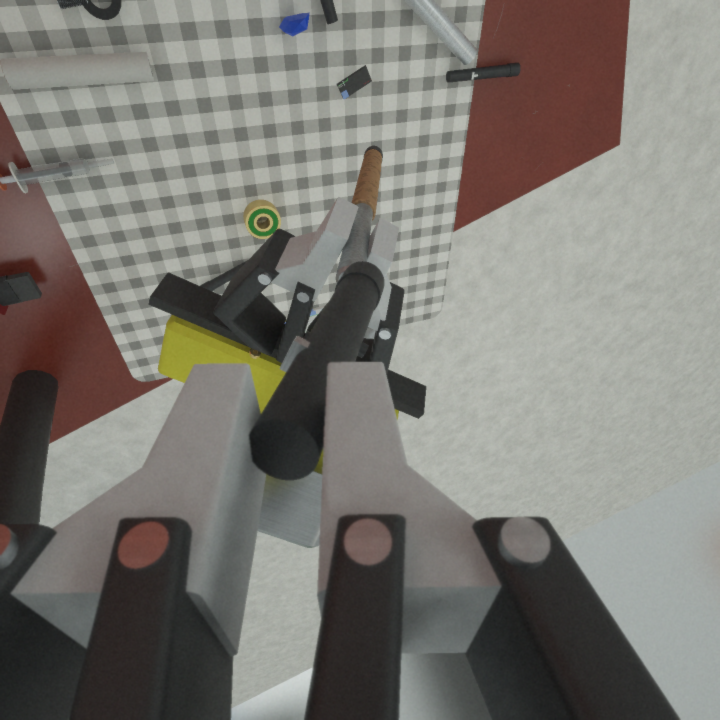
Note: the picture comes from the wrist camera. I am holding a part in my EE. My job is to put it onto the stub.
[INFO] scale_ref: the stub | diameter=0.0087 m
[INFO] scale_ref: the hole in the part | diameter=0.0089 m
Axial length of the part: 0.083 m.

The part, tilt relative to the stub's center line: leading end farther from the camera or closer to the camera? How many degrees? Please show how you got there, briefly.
If it were straight, the part would be seen about 26° from end-on
It's seen about 18° from end-on
Its tail end leans 26 - 18 = 8° closer to the camera, so its leading end points farther from the camera
Answer: farther, 8 degrees

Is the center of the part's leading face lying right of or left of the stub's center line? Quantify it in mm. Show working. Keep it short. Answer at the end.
Leading end at (363, 282), stub at (349, 280)
Gap along the axis ≈ 1.2 mm
Pushed straight on, it lands at (363, 280)
Its miss has a component of 14.0 px right
Scale that way ≈ 3.32 px/mm
Offset = 14.0 / 3.32 = 4.2 mm
Answer: right, 4.2 mm

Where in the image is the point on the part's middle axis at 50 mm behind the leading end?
(329, 353)

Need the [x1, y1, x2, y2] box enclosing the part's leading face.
[342, 261, 384, 302]

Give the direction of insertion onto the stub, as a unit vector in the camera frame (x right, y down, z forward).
[0.07, -0.57, 0.82]

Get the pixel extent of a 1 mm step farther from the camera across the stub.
3.0

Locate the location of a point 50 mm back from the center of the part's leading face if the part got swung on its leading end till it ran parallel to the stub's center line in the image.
(349, 385)
